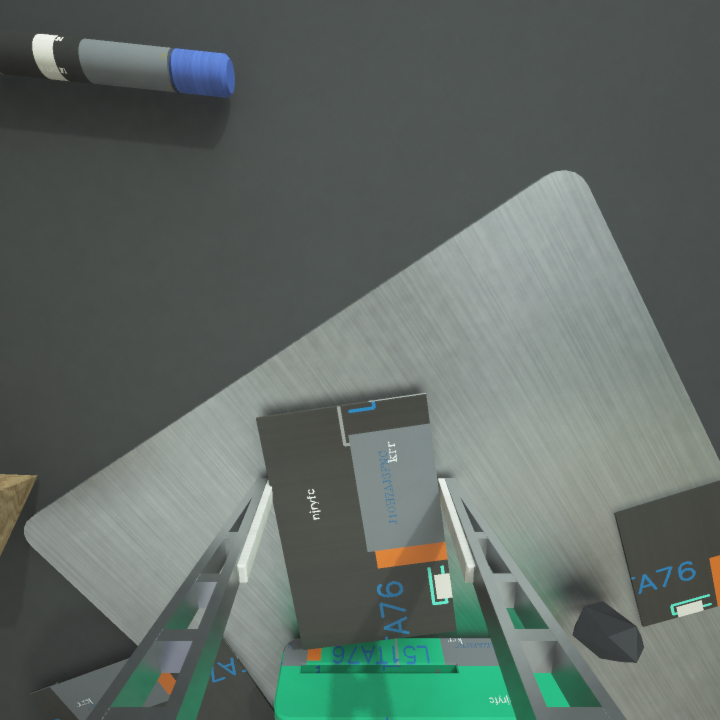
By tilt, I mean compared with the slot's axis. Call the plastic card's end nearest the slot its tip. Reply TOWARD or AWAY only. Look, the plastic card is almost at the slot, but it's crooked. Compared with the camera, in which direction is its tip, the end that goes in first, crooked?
TOWARD
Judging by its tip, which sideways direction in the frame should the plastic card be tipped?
Left
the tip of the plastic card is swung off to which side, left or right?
right
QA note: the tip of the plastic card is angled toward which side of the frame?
Right
